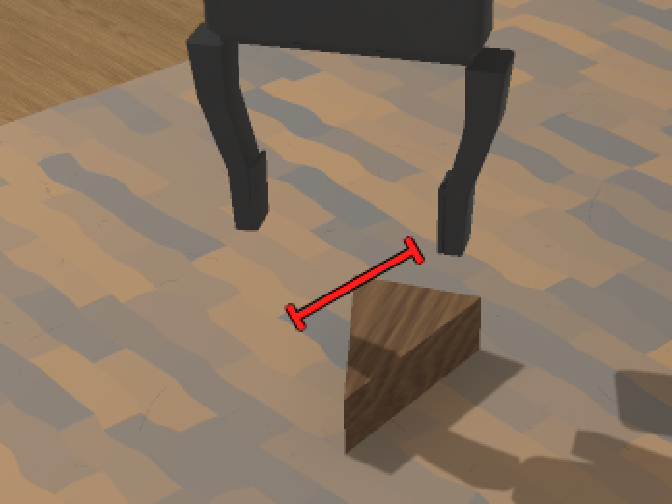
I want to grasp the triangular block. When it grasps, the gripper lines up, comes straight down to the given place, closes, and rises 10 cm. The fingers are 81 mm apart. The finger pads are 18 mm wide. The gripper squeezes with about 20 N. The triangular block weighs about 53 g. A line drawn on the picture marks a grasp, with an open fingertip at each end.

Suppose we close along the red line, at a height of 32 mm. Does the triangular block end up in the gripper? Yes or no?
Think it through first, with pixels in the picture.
Open fingertips: (295, 317) and (413, 250)
Way in: clear.
Between the pads: nothing. They close 3 mm short of it.
Answer: No
